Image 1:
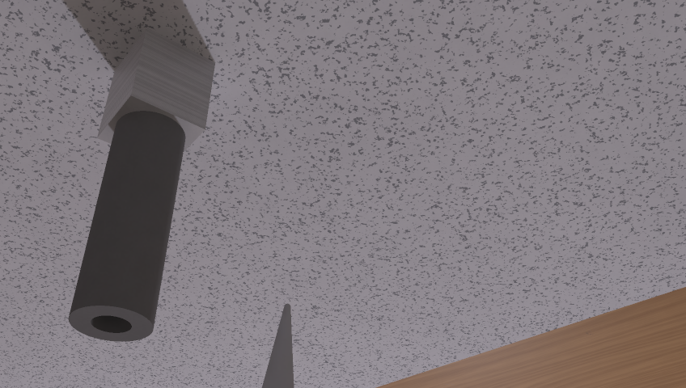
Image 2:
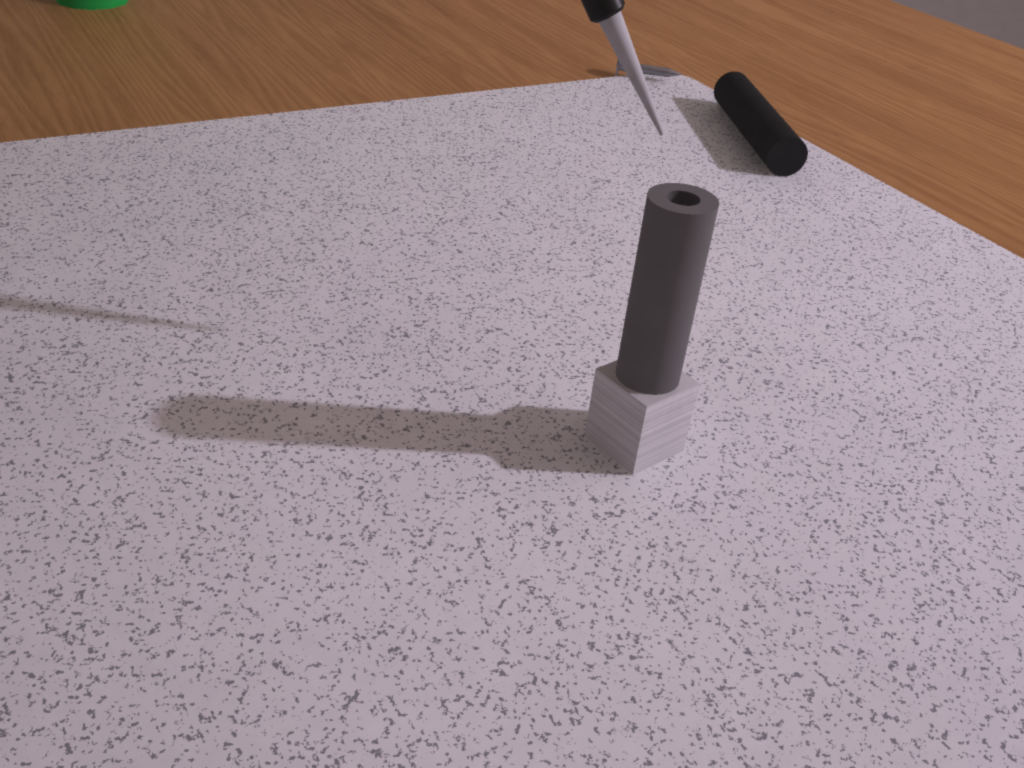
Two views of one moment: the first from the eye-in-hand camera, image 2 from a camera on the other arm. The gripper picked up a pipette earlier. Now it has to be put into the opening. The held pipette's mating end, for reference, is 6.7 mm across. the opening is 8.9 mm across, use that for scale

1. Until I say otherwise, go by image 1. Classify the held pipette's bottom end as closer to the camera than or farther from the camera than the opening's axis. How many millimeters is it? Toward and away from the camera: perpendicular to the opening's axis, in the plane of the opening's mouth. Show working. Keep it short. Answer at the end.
Image 1: tip at (287, 306), opening at (111, 324)
Image 2: tip at (662, 134), opening at (683, 198)
Let g be the gap along the axis, d the offset away from image 1's camera, and s the offset to the right in image 1
s ≈ 36.8 mm
In image 1 it looks -8.9 mm out along the axis: 0.91 g + 0.41 d - 0.05 s = -8.9
In image 2 it looks -9.4 mm across the axis (right is positive): 0.97 d + 0.24 s = -9.4
Solving: g = 0.7 mm, d = -18.8 mm
Answer: 18.8 mm closer

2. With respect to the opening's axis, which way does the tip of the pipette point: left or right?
right

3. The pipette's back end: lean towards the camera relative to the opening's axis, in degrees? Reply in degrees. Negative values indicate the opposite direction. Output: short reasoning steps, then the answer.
If it were straight, the pipette would be seen about 63° from end-on
It's seen about 30° from end-on
Its back end leans 63 - 30 = 33° closer to the camera, so its tip points farther from the camera
Answer: 33

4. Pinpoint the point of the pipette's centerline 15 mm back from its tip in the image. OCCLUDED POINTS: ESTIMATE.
(283, 345)

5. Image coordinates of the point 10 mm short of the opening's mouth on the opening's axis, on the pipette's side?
(102, 367)

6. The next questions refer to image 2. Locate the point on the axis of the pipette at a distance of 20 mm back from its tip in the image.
(633, 70)

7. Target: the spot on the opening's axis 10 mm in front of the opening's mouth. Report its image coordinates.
(690, 161)

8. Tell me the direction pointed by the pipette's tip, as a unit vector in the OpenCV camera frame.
[0.46, 0.80, 0.39]

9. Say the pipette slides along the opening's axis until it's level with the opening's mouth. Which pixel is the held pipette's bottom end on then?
(662, 136)

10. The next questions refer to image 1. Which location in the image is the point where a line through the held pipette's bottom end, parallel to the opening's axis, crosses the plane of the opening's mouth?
(287, 304)
